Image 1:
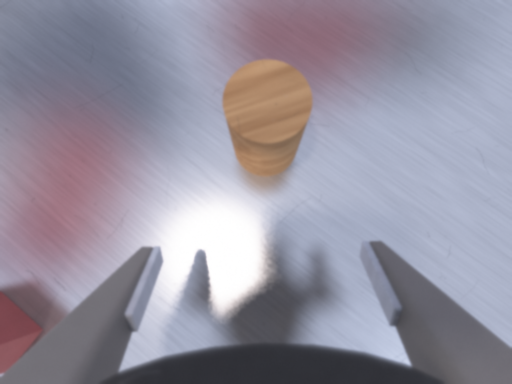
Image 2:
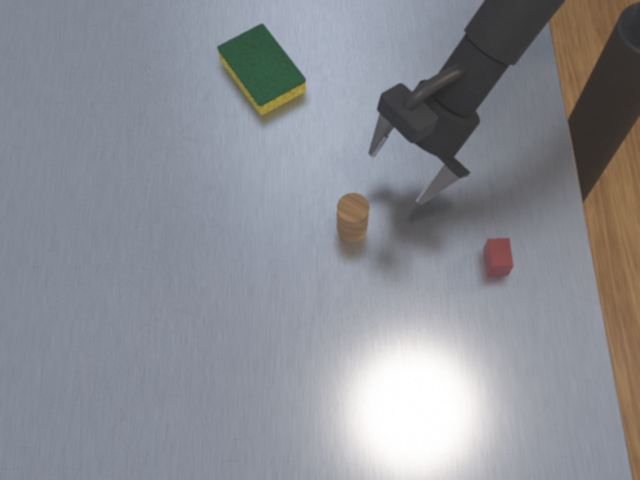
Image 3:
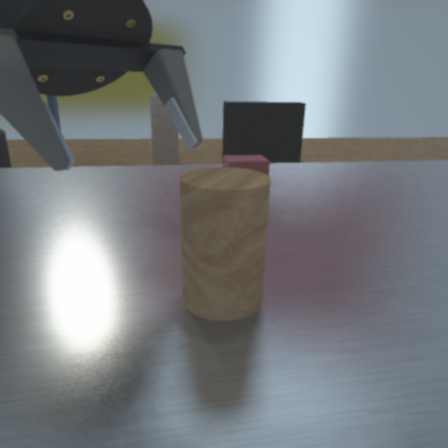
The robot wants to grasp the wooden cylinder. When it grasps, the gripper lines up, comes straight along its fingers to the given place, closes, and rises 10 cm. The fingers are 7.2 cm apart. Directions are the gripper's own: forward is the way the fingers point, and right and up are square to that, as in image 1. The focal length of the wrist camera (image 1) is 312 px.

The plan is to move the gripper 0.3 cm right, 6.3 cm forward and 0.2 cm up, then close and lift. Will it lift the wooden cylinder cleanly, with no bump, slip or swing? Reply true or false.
false
